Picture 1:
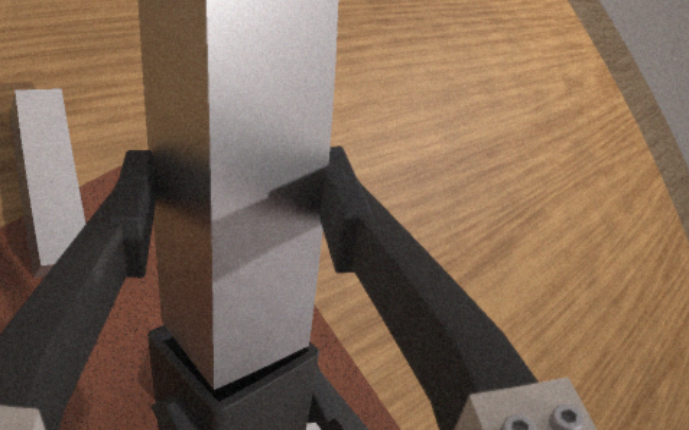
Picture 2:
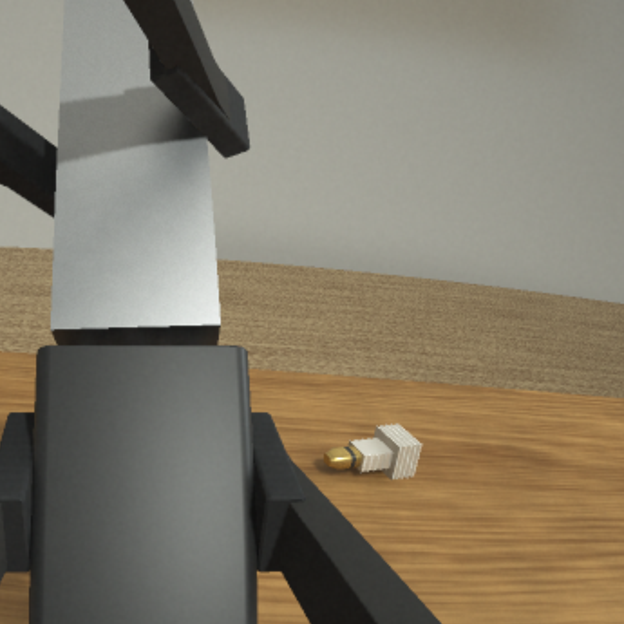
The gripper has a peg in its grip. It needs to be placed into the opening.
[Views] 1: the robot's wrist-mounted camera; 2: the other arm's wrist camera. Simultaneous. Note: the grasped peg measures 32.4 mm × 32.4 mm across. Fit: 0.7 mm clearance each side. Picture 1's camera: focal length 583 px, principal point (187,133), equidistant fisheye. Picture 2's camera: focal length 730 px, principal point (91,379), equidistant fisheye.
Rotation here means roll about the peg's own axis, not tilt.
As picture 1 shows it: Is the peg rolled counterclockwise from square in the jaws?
yes
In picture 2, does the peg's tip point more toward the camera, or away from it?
toward
